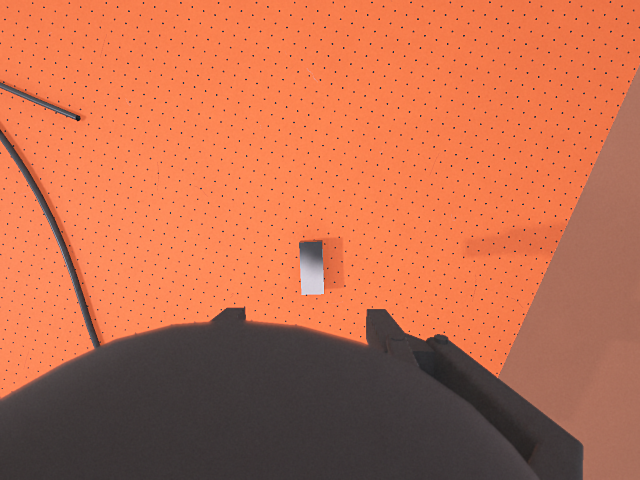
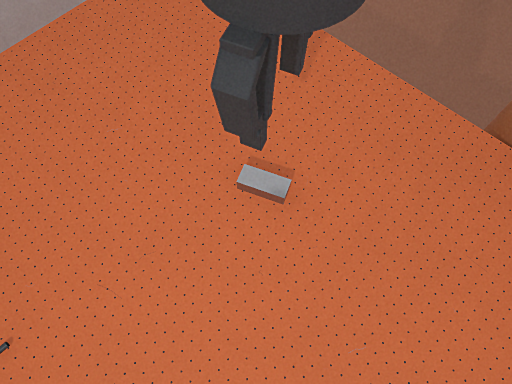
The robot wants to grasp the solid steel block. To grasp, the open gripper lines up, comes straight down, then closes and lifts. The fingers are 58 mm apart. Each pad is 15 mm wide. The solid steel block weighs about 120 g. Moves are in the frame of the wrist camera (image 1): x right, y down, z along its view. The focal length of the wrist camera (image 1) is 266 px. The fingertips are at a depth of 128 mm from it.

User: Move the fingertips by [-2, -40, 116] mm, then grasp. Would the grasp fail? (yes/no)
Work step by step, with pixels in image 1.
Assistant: Open fingertips: [278, 239] and [342, 239]
Their height above the table: 9 mm
Way in: clear.
The fingers overlap it by 6 mm from their tips.
Width at the pads: 20 mm
Once gripped, the pads press on it head-on.
Weight: about 120 g
Center of mass: [312, 266], 22 mm horizontally from the middle of where it's gripped
The pads can hold that.
Answer: no
